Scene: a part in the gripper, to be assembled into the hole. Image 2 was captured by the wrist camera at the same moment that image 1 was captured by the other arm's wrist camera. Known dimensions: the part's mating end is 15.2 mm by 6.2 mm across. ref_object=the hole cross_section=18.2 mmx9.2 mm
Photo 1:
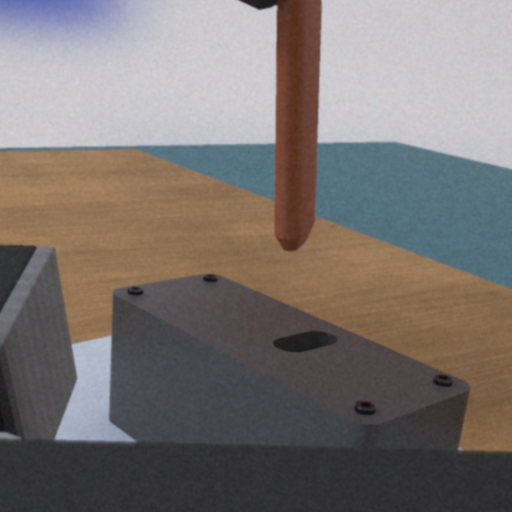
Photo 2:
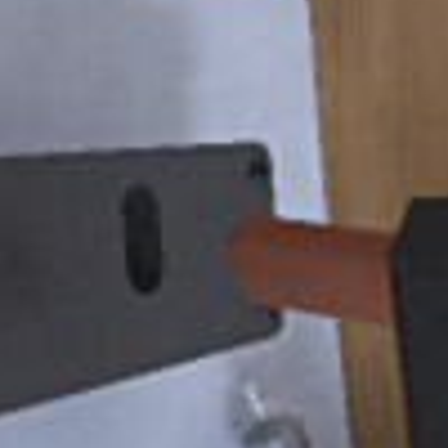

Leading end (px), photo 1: [294, 244]
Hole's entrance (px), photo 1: [305, 341]
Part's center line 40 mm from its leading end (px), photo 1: [298, 64]
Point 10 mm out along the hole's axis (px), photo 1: [310, 301]
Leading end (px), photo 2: [237, 257]
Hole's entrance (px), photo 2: [143, 239]
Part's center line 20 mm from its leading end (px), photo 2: [352, 274]
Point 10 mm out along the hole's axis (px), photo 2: [189, 238]
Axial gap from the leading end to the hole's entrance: 22.9 mm
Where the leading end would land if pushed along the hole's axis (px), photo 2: [125, 258]
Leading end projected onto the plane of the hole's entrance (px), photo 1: [284, 336]
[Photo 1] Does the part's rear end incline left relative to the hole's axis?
Yes
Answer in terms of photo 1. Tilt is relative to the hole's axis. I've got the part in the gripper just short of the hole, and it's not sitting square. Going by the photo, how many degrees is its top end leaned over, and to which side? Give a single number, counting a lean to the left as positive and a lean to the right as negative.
5°
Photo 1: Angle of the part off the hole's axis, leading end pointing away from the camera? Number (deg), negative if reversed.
7
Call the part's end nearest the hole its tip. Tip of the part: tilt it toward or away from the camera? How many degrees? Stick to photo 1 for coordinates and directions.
Toward, 7°
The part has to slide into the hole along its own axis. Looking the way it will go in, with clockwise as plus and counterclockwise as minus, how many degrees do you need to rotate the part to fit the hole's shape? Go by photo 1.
+27°
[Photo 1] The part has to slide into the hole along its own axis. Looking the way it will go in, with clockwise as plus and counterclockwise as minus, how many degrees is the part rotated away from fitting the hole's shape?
-27°
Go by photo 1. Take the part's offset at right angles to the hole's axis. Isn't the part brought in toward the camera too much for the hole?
No
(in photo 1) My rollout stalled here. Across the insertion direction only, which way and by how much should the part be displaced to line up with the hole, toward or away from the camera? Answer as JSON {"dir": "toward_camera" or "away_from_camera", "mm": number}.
{"dir": "toward_camera", "mm": 1.3}
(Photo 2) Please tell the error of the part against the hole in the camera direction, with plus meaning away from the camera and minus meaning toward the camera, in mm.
-4.4 mm
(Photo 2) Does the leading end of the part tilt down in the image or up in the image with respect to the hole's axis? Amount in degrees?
Up, 8 degrees
